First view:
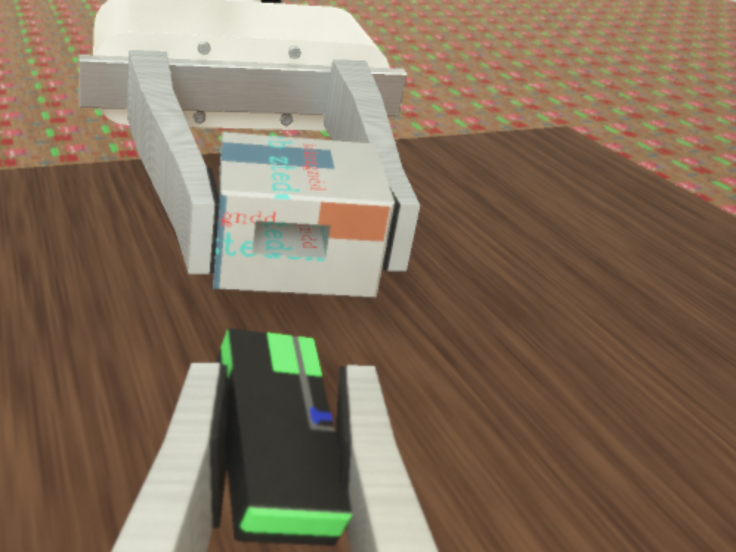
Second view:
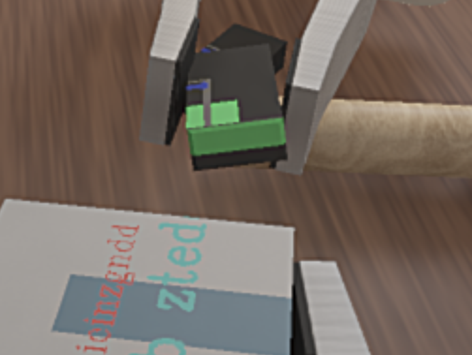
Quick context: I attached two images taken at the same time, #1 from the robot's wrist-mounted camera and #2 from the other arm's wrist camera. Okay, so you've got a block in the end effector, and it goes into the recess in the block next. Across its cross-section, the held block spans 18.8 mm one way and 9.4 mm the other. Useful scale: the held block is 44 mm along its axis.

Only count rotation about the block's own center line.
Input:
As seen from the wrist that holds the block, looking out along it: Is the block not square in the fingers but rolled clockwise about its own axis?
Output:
Yes
